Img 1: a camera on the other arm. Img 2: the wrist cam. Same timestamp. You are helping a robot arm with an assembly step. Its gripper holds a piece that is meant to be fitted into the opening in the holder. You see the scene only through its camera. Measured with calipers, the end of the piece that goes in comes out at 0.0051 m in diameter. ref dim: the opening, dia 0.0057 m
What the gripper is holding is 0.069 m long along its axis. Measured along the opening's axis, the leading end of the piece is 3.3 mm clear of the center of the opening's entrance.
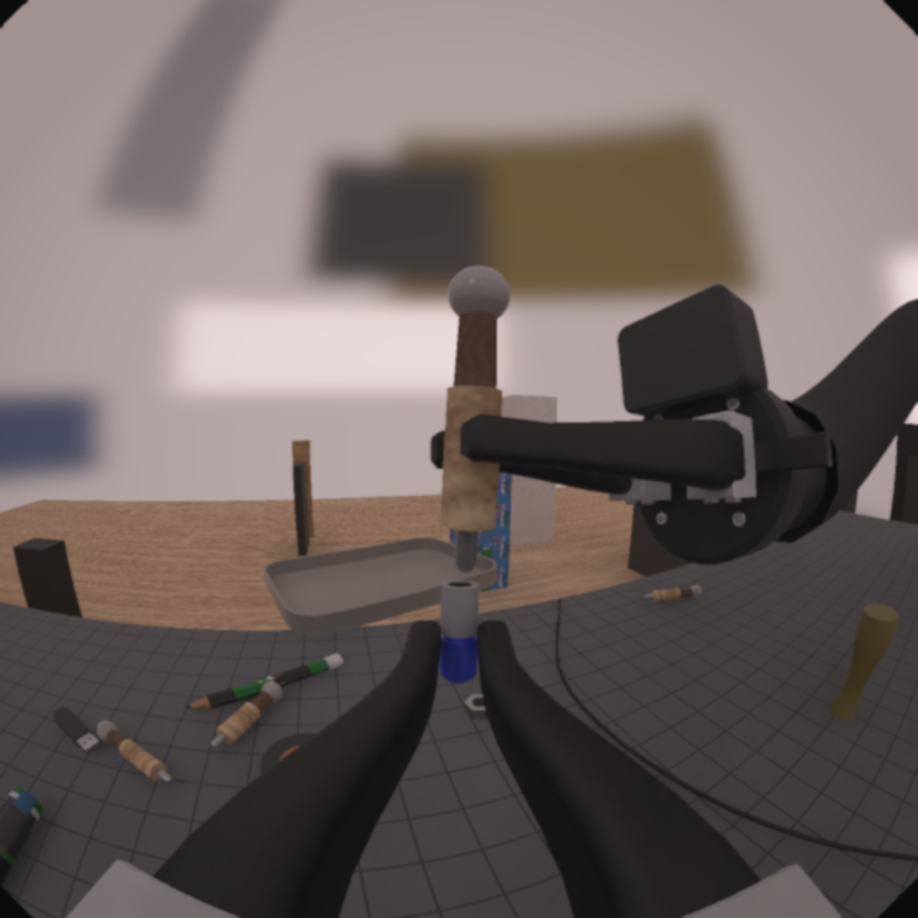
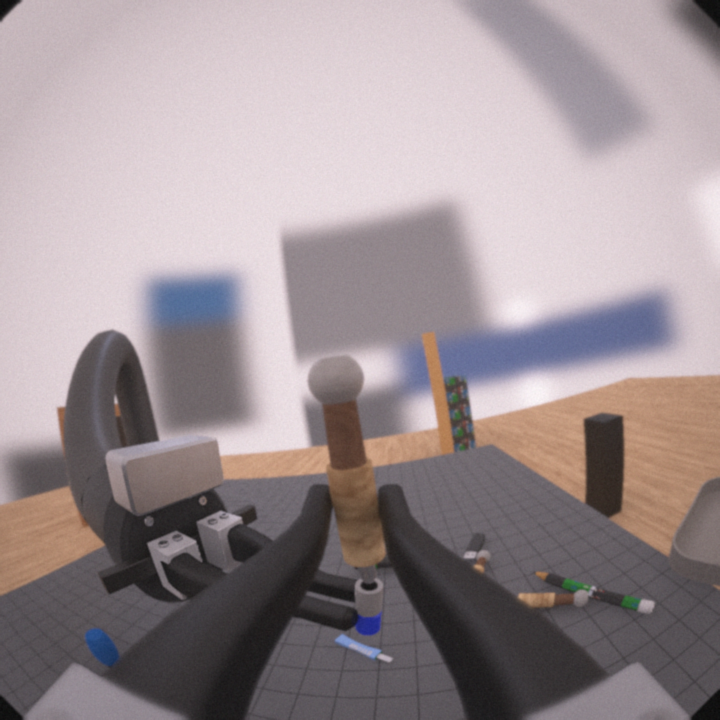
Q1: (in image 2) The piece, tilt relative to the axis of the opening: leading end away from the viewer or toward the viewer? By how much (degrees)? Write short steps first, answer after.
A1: Leading end at (369, 580)
50 mm back along its center line: (343, 429)
If it were straight, that would be at (371, 428)
The difference has a component of 0.8 px away from the viewer
At about 0.92 px/mm, that's 0.8 / 0.92 = 0.9 mm
Its back end leans asin(0.9 / 50) = 1° that way, so its leading end points toward the viewer
So: Toward, 1°

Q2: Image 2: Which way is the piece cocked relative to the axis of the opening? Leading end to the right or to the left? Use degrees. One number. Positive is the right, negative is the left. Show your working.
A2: Leading end at (369, 580)
50 mm back along its center line: (343, 429)
If it were straight, that would be at (371, 428)
The difference has a component of 28.6 px to the left
At about 3.93 px/mm, that's 28.6 / 3.93 = 7.3 mm
Its back end leans asin(7.3 / 50) = 8° that way, so its leading end points to the right
So: 8

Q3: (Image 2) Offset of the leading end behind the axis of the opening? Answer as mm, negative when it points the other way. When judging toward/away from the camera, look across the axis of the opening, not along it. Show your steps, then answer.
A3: Image 2: leading end at (369, 580), opening at (369, 585)
Image 1: leading end at (465, 570), opening at (460, 584)
Let g be the gap along the axis, d the offset away from image 2's camera, and s the offset to the right in image 2
s ≈ 0.0 mm
In image 2 it looks 1.6 mm out along the axis: 0.73 g + 0.68 d = 1.6
In image 1 it looks 3.3 mm out along the axis: 0.98 g - 0.08 d + 0.2 s = 3.3
Solving: g = 3.3 mm, d = -1.2 mm
So: -1.2

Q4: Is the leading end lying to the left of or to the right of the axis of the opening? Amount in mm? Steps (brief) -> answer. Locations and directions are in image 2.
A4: Leading end at (369, 580), opening at (369, 585)
Gap along the axis ≈ 3.3 mm
Pushed straight in, it lands at (369, 587)
Its miss has a component of 0.1 px to the left
Scale that way ≈ 3.22 px/mm
Offset = 0.1 / 3.22 = 0.0 mm
So: 0.0 mm
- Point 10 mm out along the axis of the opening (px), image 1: (460, 541)
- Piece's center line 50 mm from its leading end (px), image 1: (476, 348)
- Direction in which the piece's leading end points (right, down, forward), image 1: [-0.05, 1.00, 0.03]
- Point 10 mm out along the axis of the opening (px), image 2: (369, 562)
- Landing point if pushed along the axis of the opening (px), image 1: (464, 584)

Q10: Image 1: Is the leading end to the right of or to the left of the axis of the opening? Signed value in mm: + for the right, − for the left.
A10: 1.1

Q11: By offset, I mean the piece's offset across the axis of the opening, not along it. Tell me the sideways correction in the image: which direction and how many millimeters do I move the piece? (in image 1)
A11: Left, 1.1 mm
